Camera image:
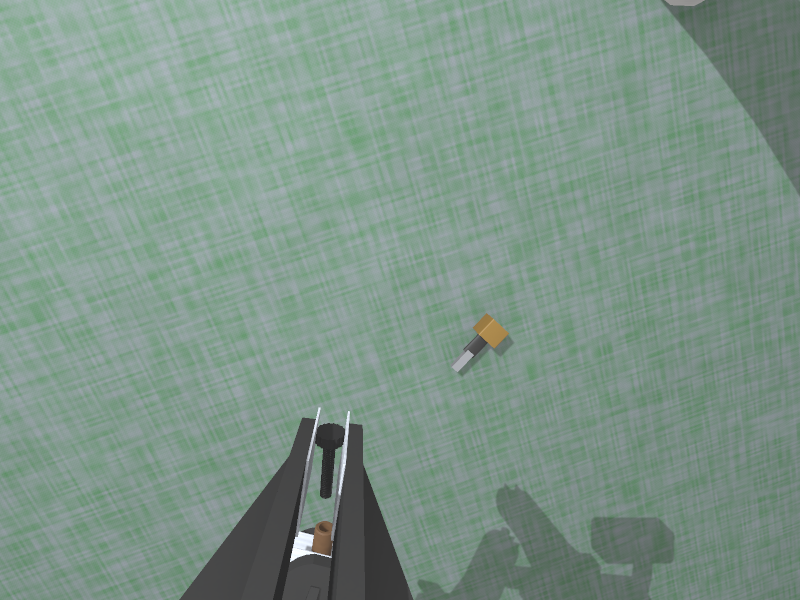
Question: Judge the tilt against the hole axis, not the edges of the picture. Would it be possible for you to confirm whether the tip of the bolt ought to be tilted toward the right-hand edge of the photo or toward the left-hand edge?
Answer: It ought to be tilted toward the left-hand edge.

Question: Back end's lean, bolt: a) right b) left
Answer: b

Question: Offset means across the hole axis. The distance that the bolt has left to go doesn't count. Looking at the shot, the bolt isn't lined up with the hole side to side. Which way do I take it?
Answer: Right

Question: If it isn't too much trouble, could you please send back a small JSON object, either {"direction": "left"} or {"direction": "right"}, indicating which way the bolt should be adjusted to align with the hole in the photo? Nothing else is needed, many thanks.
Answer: {"direction": "right"}

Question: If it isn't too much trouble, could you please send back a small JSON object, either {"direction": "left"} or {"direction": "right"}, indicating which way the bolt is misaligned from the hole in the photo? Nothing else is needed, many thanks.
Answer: {"direction": "left"}

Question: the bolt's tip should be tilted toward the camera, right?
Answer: yes
